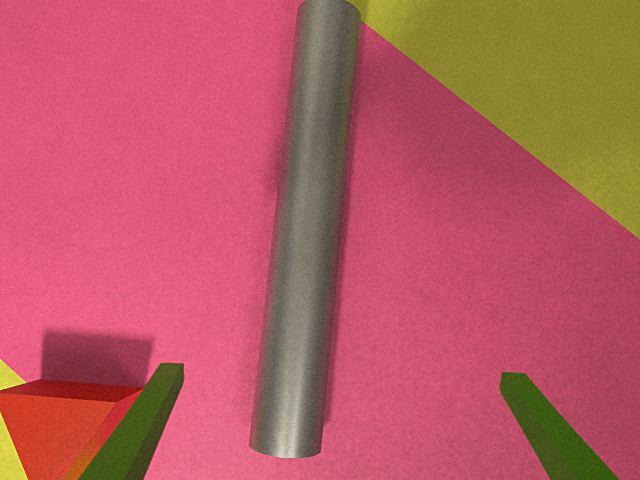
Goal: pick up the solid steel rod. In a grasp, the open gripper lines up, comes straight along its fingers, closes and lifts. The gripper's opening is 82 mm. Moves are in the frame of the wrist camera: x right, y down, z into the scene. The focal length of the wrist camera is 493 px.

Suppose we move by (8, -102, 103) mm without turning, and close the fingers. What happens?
It swings in the fingers, since they grip too far from its center of mass.
